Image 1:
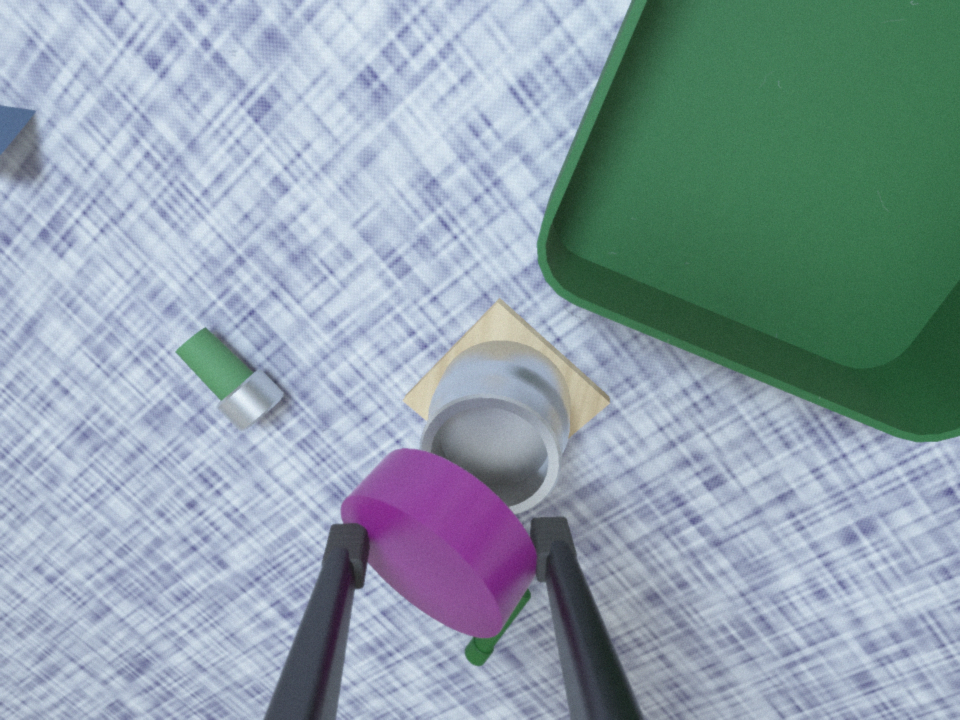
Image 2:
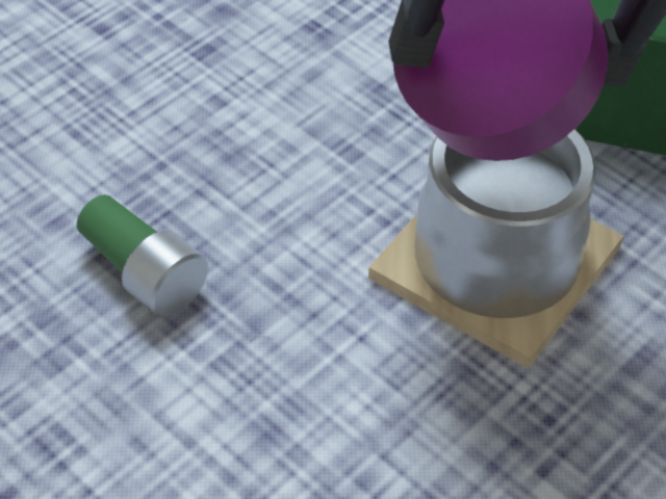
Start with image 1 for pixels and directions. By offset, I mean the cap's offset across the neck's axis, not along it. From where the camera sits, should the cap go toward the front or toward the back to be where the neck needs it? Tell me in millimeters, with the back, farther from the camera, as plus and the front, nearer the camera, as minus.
+1.0 mm
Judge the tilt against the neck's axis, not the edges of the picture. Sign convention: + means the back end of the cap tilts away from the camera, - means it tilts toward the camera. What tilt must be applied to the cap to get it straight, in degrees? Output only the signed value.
-24
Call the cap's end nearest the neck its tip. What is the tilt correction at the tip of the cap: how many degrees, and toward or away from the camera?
24° away from the camera
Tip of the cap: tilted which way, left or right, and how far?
21° to the right
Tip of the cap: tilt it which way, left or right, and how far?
21° to the left
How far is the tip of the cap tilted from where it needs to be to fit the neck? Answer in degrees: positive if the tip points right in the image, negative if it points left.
+21°
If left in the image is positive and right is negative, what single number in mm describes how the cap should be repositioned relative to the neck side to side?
-4.9 mm
